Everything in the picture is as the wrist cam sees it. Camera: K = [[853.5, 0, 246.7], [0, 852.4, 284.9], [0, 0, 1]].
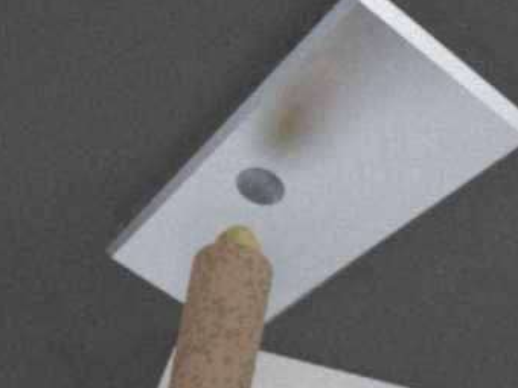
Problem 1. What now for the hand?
Tilt the held part's tail end 7° left, pivoting on its tip. Move the held part 1.3 mm to the near side. Then slide it straight in.

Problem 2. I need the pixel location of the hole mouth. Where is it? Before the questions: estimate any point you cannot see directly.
(260, 186)

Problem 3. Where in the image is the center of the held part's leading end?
(239, 236)

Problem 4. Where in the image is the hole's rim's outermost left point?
(236, 177)

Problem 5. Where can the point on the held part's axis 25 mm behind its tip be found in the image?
(213, 367)

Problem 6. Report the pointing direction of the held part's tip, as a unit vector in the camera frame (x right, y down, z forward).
[0.14, -0.76, 0.63]

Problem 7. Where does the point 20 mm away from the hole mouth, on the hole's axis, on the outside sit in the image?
(225, 276)

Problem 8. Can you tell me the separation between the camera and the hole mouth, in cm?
14.0 cm

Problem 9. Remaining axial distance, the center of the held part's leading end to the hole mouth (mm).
10.5 mm

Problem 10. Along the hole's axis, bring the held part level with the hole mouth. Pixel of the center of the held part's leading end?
(257, 191)

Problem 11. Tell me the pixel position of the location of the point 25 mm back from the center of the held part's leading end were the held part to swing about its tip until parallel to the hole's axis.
(190, 363)

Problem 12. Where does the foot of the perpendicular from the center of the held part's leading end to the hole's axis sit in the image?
(242, 231)
